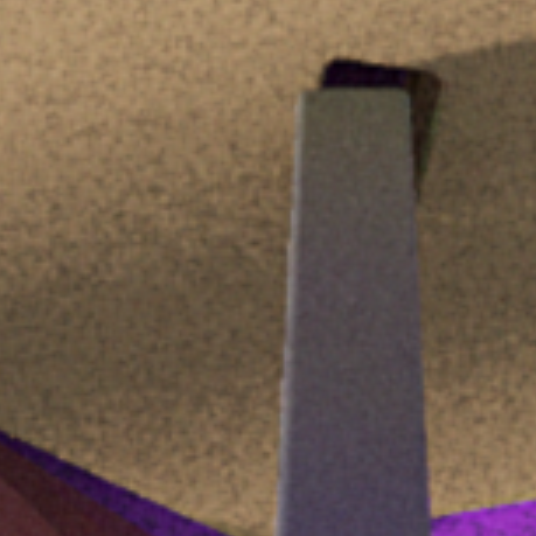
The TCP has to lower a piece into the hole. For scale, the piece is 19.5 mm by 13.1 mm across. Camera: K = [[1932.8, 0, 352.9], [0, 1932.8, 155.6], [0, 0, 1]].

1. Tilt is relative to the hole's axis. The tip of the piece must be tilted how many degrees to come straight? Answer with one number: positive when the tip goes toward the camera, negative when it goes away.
+2°
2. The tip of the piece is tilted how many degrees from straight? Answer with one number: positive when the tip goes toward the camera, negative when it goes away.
-2°
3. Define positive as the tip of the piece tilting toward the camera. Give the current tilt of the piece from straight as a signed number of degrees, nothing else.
-2
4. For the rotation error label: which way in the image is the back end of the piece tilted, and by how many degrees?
Left, 2°
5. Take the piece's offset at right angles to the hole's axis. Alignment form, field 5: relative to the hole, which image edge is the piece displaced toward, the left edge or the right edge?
Left edge
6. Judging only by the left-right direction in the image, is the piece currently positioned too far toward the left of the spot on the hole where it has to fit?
Yes
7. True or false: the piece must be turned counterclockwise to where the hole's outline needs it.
False
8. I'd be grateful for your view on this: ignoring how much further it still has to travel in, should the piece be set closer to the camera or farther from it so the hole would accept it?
closer
